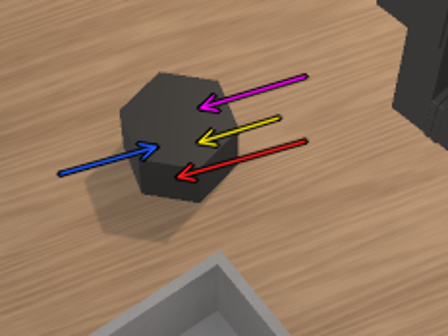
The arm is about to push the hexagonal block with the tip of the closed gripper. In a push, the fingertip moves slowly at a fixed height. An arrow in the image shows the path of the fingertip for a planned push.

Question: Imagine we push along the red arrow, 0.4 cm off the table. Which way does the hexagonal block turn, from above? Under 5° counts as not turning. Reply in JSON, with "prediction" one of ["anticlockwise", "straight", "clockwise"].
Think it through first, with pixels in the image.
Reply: The push goes from (305, 141) to (178, 176).
In the image, it goes mostly left.
The center of mass is at (179, 137). Projected to the push's height, it's at (180, 150).
The push's line passes below the center of mass.
Pushing left, below the center of mass, turns it clockwise.
Answer: {"prediction": "clockwise"}
